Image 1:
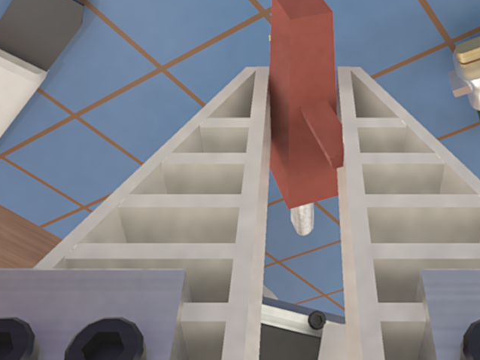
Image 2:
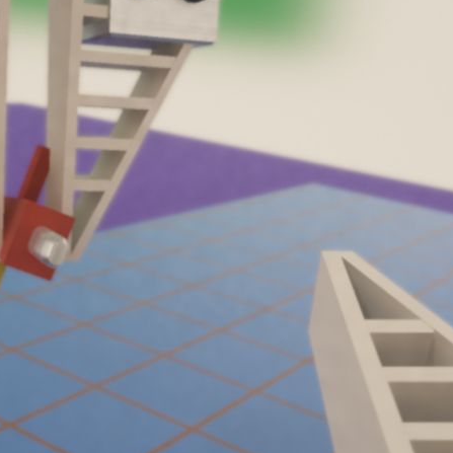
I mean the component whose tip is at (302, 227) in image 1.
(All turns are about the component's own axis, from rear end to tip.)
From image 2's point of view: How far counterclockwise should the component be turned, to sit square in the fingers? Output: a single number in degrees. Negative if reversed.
20

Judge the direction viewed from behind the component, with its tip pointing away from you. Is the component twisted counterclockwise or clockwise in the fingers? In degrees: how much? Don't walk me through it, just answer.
Counterclockwise, 20 degrees

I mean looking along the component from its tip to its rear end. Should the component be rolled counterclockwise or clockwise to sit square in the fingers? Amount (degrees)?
Counterclockwise, 20 degrees

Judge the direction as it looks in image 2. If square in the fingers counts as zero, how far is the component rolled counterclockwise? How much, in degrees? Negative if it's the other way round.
-20
